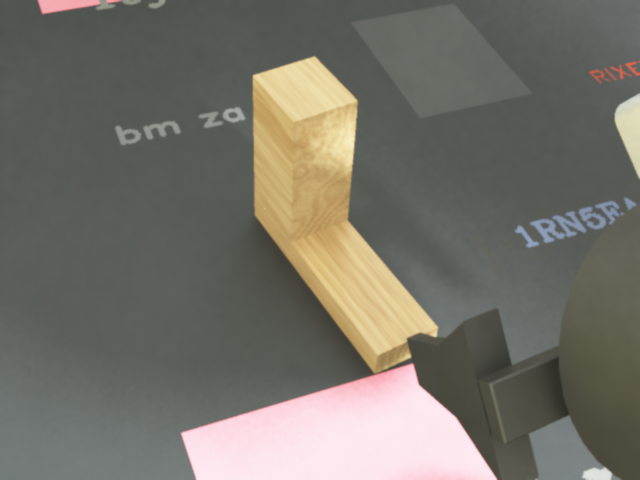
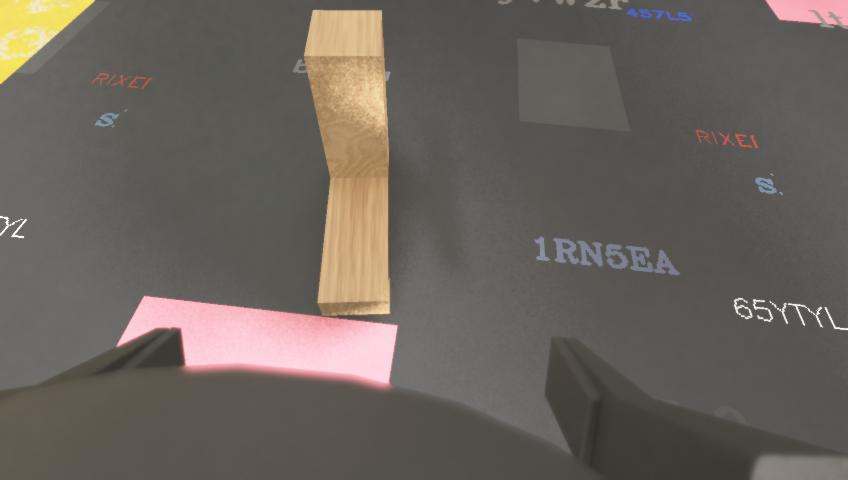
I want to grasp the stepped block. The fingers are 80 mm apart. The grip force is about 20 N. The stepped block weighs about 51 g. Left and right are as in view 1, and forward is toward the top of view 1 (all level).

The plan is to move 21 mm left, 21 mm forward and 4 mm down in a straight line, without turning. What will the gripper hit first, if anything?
Nothing
